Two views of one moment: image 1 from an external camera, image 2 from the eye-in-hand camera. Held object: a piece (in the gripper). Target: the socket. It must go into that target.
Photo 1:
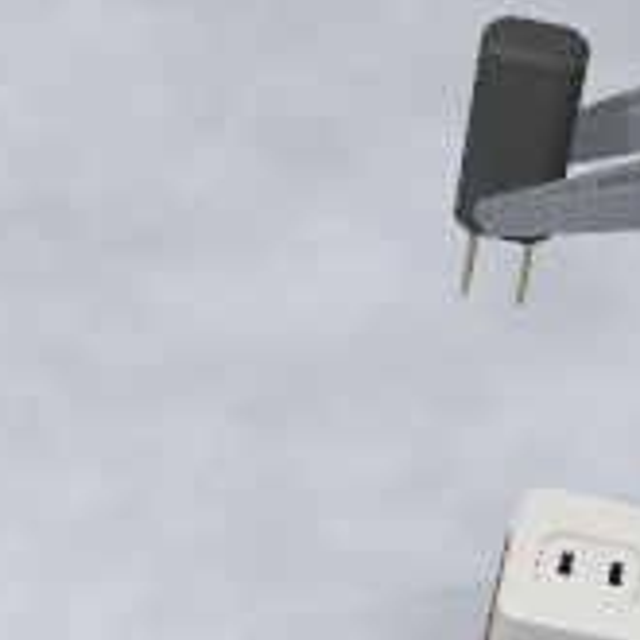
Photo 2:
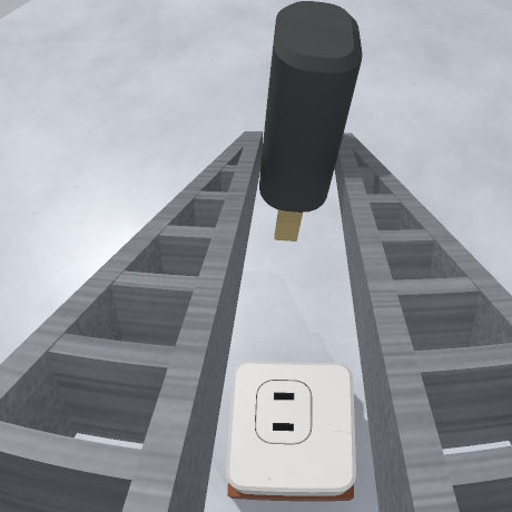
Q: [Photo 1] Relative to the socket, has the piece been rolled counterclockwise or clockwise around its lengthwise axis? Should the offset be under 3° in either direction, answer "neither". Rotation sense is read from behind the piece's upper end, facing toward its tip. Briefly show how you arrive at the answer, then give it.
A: Across its tip, its midline runs from (462, 287) to (523, 299)
Matched to the socket, that would run from (462, 287) to (523, 299)
So it's rolled about 0°
So: neither
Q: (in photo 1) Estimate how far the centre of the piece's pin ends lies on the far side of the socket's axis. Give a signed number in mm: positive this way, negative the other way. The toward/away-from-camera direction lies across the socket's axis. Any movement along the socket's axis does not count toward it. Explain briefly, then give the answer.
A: Photo 1: tip at (492, 293), socket at (590, 568)
Photo 2: tip at (286, 220), socket at (283, 411)
Let g be the gap along the axis, d the offset away from photo 1's camera, and s the offset to the right in photo 1
s ≈ -36.0 mm
In photo 1 it looks 56.4 mm out along the axis: 0.7 g + 0.71 d + 0.03 s = 56.4
In photo 2 it looks 3.4 mm across the axis (right is positive): 1.0 d - 0.07 s = 3.4
Solving: g = 81.2 mm, d = 0.9 mm
So: 0.9
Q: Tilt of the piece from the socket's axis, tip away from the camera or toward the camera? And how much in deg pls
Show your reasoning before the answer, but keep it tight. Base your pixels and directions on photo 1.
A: If it were straight, the piece would be seen about 50° from end-on
It's seen about 56° from end-on
Its upper end leans 56 - 50 = 6° away from the camera, so its tip points toward the camera
So: toward, 6°
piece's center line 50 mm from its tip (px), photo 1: (525, 102)
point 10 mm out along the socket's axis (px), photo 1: (597, 541)
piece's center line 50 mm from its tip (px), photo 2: (308, 88)
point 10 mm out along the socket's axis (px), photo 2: (283, 405)
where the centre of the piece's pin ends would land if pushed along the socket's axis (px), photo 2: (287, 328)
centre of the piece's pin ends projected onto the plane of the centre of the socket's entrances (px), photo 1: (450, 538)
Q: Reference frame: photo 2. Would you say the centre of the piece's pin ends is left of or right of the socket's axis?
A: right
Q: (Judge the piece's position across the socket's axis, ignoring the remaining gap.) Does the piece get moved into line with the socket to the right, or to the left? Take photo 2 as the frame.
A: left
